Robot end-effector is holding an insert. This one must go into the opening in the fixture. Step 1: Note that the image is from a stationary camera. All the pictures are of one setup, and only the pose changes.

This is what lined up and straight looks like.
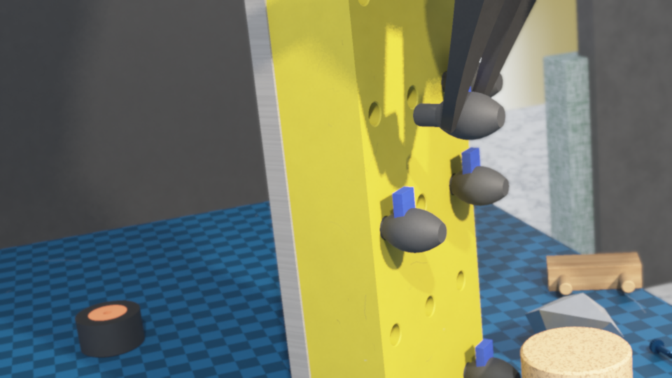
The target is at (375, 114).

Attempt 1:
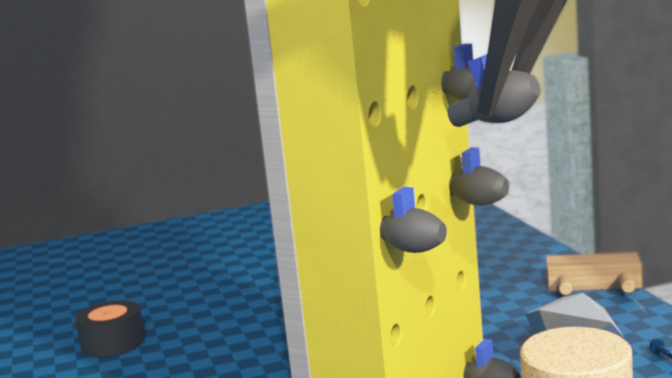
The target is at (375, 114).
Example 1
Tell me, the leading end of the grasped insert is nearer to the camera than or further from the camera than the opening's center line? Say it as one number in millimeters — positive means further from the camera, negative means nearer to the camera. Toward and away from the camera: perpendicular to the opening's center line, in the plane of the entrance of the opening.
-5.2
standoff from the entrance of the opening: 33.0 mm

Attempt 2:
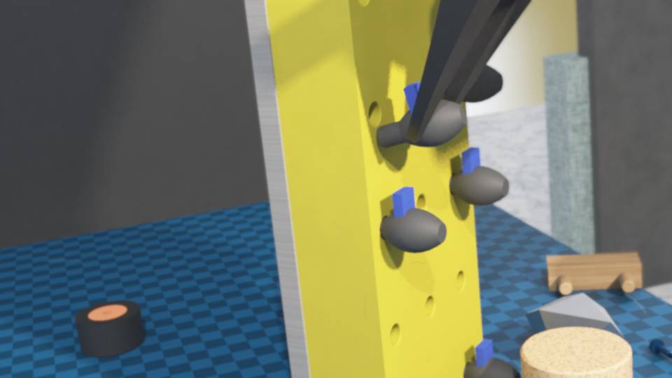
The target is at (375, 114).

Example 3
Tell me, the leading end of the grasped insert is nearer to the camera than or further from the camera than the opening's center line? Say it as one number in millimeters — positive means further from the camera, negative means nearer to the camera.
2.1
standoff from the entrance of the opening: 1.4 mm

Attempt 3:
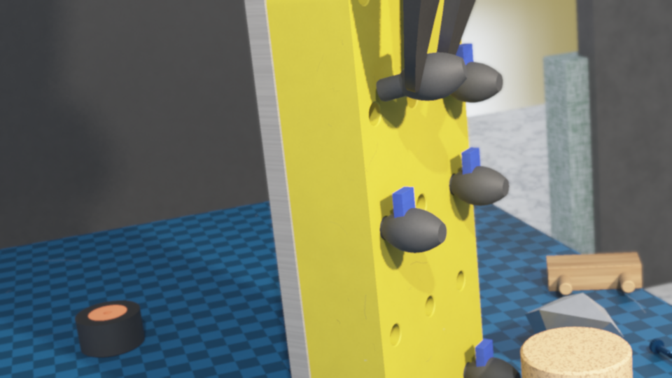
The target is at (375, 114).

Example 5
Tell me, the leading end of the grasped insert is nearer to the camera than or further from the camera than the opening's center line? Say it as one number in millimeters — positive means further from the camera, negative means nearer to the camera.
-1.6
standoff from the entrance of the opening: 2.7 mm

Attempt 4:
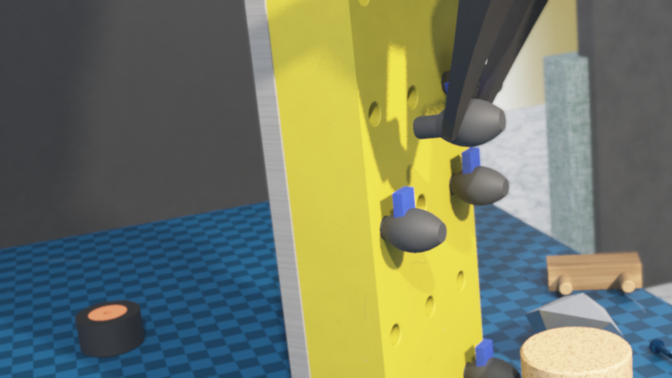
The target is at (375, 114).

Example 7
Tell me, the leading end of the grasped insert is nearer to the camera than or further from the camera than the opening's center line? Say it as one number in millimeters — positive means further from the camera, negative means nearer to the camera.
0.4
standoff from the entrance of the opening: 16.7 mm

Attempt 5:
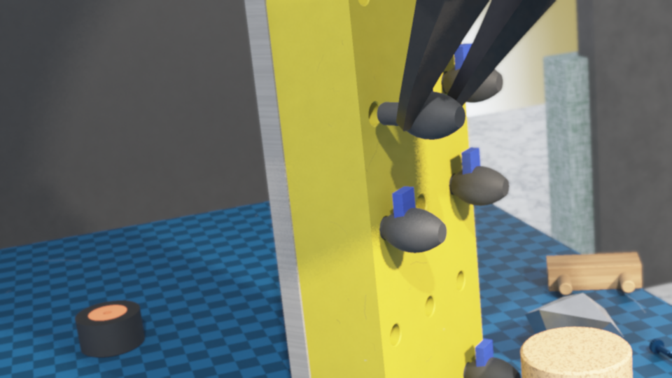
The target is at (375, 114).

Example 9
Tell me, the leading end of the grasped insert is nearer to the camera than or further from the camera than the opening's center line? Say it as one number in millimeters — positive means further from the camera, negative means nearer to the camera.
-4.8
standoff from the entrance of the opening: 5.8 mm

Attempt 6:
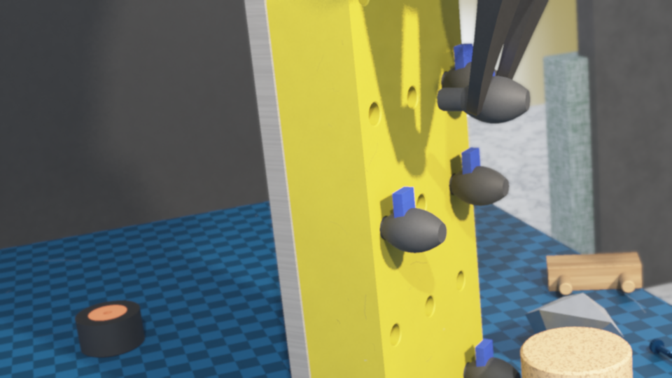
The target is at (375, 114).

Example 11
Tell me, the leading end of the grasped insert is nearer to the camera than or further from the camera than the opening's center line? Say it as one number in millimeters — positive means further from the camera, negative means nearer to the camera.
7.7
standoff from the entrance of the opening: 21.7 mm

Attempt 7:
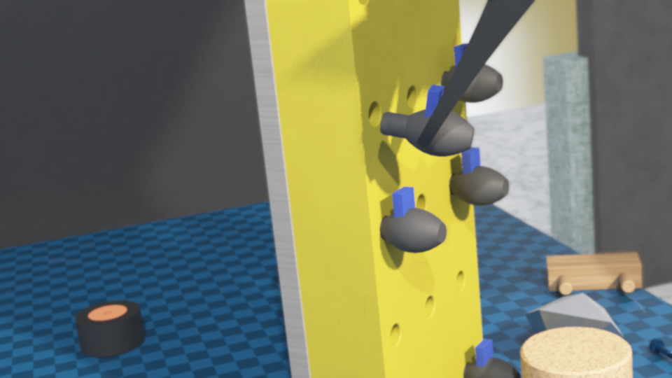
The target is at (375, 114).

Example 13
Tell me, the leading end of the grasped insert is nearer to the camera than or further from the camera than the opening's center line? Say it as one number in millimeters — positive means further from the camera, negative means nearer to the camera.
-9.8
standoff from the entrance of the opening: 8.8 mm
